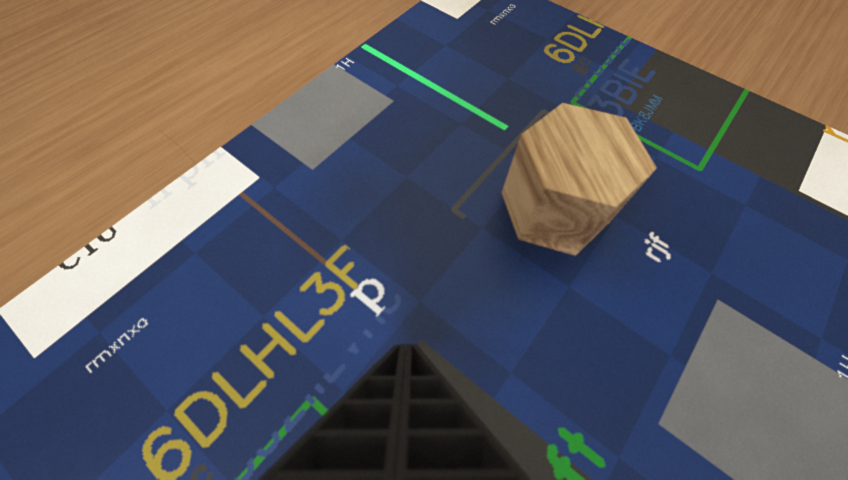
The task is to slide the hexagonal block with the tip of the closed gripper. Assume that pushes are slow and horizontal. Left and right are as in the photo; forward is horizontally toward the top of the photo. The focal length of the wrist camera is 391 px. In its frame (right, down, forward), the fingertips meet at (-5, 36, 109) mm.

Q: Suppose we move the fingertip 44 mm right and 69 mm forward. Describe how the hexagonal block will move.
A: It slides, and turns clockwise by about 20° (seen from above).

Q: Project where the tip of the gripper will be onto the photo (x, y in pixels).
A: (533, 170)
